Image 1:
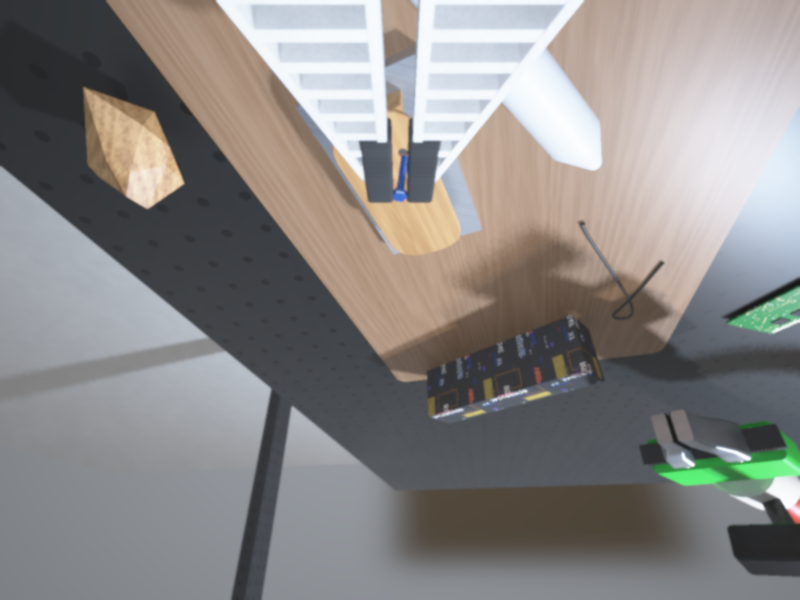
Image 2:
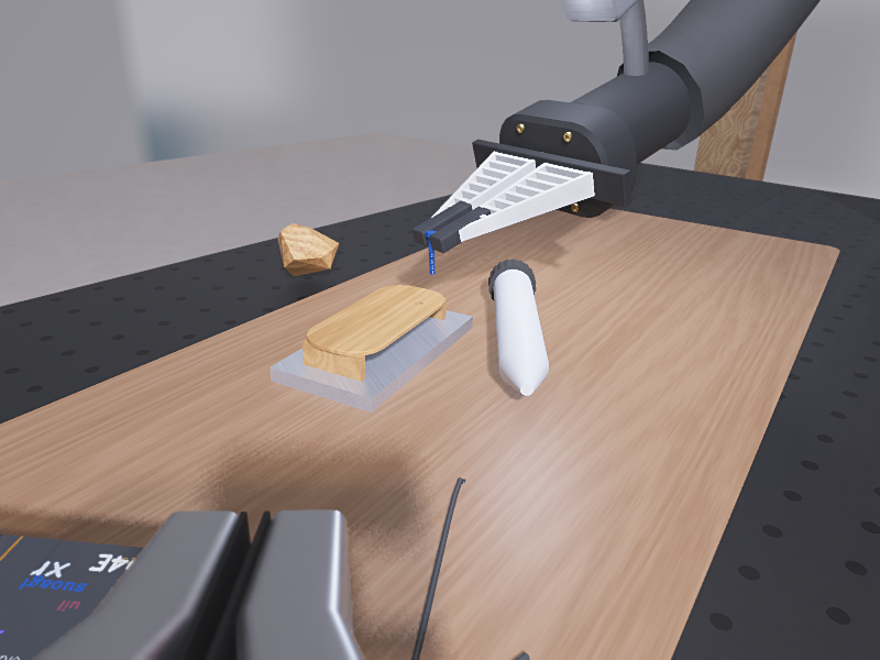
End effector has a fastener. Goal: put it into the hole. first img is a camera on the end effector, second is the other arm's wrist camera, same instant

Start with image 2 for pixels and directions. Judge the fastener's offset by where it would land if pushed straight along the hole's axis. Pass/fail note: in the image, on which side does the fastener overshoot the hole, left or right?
Right
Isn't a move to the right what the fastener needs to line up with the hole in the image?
No
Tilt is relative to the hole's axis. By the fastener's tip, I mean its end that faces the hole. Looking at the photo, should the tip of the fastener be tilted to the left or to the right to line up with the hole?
To the left.
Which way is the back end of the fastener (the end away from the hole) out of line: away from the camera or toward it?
Away from the camera
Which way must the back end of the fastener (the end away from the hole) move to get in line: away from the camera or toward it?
Toward it
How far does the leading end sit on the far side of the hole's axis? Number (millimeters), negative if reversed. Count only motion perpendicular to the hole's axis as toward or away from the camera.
+4.6
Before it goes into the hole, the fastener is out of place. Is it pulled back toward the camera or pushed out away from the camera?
Pushed out
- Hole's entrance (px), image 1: (402, 152)
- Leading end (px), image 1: (404, 157)
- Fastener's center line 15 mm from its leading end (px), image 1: (401, 184)
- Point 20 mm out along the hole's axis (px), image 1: (402, 184)
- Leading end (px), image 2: (432, 273)
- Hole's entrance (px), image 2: (418, 303)
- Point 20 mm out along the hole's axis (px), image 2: (419, 265)
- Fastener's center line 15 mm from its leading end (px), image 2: (431, 244)
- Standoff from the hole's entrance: 14.3 mm
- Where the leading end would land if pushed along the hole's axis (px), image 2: (431, 300)
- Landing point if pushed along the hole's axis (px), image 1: (404, 135)
